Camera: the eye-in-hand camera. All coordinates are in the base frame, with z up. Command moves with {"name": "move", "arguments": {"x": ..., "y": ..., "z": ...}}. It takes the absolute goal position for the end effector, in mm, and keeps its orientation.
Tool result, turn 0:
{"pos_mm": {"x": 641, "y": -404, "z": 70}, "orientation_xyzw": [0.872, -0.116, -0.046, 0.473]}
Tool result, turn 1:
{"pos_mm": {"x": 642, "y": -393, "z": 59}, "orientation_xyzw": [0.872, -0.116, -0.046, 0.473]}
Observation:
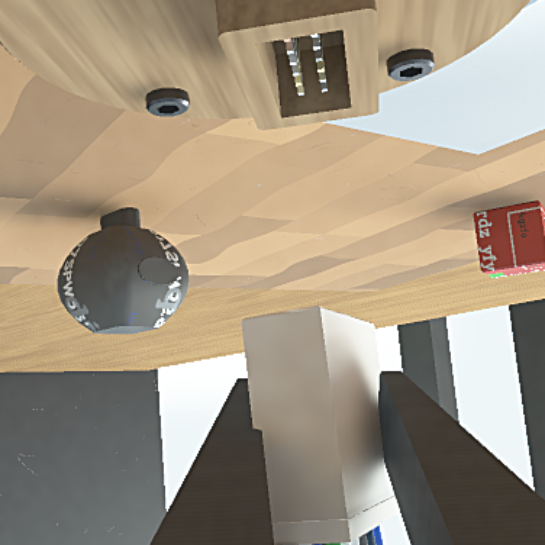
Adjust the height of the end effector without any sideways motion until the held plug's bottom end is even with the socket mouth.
{"name": "move", "arguments": {"x": 642, "y": -393, "z": 31}}

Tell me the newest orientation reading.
[0.872, -0.116, -0.046, 0.473]

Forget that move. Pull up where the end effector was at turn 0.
{"x": 641, "y": -404, "z": 70}
